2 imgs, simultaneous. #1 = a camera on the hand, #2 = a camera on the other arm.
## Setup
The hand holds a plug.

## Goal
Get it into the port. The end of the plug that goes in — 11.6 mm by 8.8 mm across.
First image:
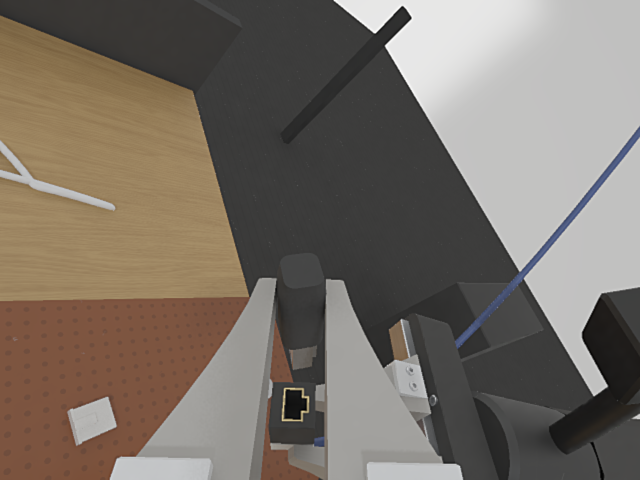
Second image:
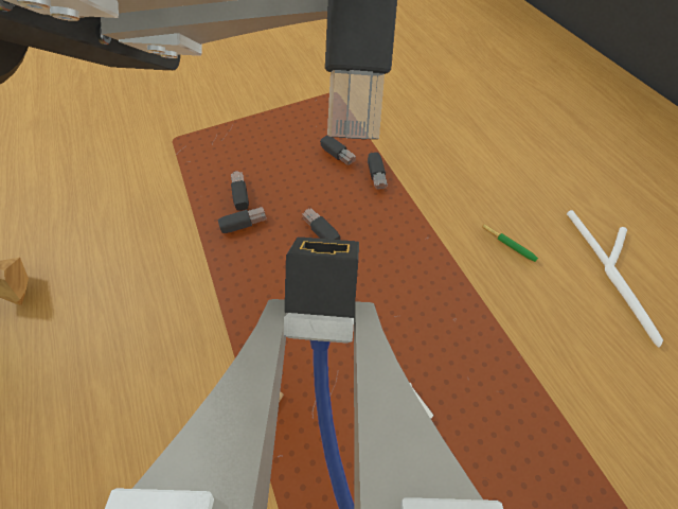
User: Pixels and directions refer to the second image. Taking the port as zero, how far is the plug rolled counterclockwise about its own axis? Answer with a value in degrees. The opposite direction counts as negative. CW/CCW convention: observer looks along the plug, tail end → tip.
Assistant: 13

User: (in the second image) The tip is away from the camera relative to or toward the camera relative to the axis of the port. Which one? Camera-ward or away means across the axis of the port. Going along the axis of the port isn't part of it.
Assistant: toward

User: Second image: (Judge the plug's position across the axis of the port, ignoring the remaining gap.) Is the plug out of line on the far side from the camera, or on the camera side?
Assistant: On the camera side, 2.5 mm.
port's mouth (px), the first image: (293, 404)
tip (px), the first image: (299, 353)
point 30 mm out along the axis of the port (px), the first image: (291, 366)
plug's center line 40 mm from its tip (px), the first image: (301, 280)
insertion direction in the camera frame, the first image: [-0.03, 0.73, 0.68]
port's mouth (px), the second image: (325, 246)
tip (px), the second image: (352, 137)
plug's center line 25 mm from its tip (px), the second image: (360, 24)
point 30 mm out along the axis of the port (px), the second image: (331, 131)
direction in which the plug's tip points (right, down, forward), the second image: [-0.06, 0.96, 0.28]
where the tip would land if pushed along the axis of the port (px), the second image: (344, 250)
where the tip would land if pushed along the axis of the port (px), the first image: (299, 390)

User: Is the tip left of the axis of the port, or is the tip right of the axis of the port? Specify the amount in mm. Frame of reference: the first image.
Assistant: right, 2.6 mm

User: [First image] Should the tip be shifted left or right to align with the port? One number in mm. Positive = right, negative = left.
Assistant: -2.6

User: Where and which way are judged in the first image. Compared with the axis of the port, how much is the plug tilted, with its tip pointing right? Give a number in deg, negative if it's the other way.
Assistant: -1
